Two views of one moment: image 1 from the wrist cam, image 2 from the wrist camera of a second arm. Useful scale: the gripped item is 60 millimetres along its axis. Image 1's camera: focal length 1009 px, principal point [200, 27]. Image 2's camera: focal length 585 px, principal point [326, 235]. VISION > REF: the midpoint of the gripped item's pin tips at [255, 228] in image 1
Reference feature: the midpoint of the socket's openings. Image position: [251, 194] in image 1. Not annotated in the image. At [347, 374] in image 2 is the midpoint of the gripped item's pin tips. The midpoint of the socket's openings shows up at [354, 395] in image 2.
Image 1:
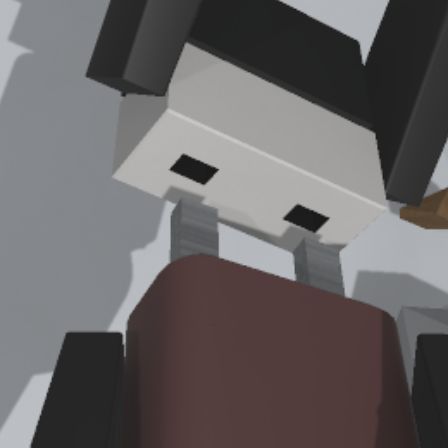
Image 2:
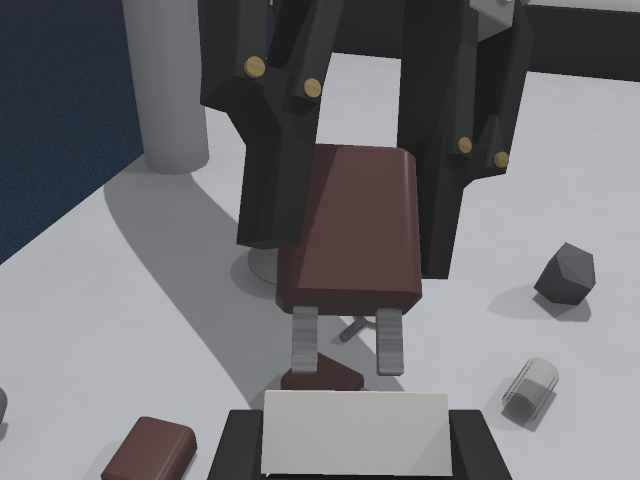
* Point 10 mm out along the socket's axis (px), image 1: [252, 242]
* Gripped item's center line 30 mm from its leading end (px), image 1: [266, 394]
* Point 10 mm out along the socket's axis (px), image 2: [354, 354]
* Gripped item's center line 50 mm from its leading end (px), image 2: [346, 194]
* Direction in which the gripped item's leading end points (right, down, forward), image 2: [-0.01, 0.94, -0.34]
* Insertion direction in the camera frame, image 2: [-0.01, 0.93, -0.37]
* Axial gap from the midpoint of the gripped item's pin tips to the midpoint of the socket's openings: 5.2 mm
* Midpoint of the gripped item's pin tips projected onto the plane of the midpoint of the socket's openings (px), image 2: [347, 395]
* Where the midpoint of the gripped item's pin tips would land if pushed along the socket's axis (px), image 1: [255, 203]
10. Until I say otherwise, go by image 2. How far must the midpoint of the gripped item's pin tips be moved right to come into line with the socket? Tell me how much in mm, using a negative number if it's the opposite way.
+1.8
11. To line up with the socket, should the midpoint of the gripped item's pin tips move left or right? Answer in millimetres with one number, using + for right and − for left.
+1.8
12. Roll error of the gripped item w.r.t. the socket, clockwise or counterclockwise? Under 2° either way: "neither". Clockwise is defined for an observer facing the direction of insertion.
Counterclockwise
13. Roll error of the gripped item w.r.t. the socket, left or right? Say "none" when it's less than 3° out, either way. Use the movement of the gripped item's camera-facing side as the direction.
Right
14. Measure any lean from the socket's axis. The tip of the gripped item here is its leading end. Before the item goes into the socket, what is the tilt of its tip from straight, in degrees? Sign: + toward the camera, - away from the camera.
-1.6°
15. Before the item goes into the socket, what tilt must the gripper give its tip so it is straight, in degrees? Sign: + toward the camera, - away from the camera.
+1.6°
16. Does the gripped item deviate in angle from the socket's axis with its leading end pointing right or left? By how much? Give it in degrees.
Right, 0.3°
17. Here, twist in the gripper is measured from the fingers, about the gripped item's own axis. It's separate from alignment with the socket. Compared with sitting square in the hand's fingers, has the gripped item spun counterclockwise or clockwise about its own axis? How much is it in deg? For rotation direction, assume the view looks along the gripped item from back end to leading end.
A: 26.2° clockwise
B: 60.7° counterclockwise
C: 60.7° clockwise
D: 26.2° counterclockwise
A
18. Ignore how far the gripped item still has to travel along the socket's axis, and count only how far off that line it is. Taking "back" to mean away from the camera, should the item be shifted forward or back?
forward
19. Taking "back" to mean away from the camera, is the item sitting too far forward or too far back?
too far back
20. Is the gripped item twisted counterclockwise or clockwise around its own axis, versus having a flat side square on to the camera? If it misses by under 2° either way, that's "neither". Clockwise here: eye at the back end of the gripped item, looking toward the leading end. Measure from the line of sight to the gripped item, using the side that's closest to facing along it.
Counterclockwise
